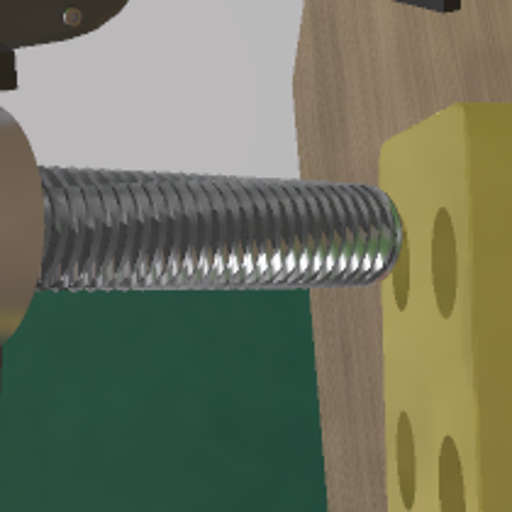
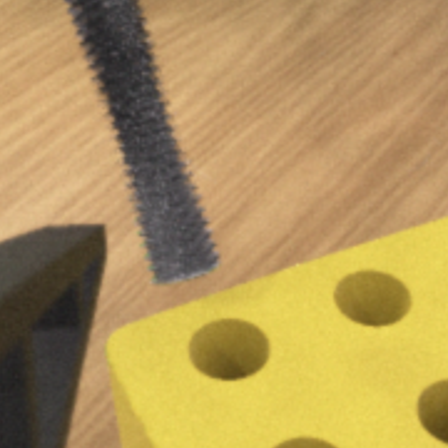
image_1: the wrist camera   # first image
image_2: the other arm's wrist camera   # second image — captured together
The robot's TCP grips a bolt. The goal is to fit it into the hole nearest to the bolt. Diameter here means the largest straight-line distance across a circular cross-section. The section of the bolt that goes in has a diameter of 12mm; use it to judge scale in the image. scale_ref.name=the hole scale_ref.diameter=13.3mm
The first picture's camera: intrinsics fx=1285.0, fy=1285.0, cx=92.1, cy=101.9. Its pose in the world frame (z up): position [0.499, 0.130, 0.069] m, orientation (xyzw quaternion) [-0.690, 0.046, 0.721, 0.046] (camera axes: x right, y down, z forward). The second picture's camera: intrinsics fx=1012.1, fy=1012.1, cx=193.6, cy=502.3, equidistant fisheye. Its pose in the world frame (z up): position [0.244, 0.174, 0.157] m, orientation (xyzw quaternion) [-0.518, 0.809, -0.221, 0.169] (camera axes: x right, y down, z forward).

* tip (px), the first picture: (365, 235)
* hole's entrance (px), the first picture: (443, 262)
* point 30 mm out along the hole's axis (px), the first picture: (192, 262)
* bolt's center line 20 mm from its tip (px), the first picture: (233, 232)
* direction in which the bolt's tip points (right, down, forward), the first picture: [0.81, 0.07, 0.58]
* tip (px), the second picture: (187, 275)
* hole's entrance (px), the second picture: (229, 348)
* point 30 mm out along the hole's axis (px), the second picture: (225, 208)
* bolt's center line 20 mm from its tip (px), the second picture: (150, 154)
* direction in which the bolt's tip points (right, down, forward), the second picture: [0.28, 0.89, 0.35]
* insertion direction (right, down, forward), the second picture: [0.04, 0.53, 0.85]
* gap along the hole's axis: 11 mm
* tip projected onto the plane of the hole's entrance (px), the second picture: (190, 320)
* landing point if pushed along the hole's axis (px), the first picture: (459, 235)

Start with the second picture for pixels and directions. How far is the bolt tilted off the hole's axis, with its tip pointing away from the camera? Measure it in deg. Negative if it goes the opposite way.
-36

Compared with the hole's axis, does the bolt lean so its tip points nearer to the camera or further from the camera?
nearer

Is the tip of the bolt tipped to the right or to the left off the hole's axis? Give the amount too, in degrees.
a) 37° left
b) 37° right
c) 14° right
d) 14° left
c

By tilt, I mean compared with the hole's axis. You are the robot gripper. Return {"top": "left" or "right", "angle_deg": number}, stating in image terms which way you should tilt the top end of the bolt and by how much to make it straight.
{"top": "right", "angle_deg": 14}

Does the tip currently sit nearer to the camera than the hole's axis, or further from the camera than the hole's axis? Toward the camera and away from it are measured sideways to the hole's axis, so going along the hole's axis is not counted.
further

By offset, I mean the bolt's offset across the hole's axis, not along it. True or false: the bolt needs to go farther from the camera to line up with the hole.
False

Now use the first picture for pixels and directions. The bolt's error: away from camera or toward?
Toward the camera.

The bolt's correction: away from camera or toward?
Away from the camera.
